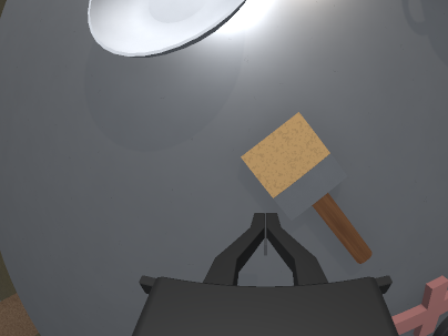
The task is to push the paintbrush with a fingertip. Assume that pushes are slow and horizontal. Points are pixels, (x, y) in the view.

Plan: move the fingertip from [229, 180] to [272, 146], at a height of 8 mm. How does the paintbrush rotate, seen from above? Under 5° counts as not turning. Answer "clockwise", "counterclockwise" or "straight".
clockwise
